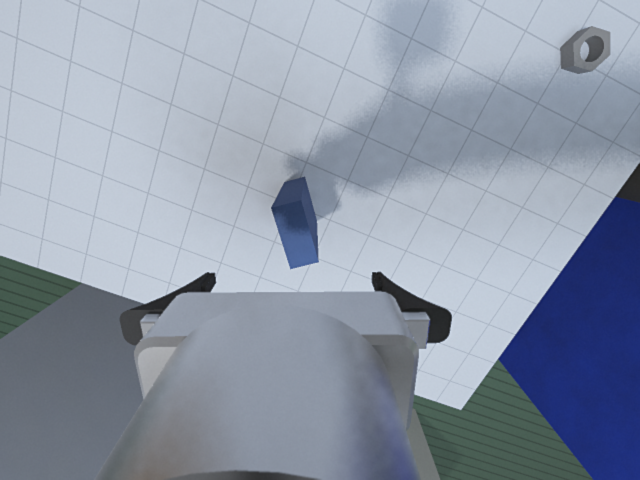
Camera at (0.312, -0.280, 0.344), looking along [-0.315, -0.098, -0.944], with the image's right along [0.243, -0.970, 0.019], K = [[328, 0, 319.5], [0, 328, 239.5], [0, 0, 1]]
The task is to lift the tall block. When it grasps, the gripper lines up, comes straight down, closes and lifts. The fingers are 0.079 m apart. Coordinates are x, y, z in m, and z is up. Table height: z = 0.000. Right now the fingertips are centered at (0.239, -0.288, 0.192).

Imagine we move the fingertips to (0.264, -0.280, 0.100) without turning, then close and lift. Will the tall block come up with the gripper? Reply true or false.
false
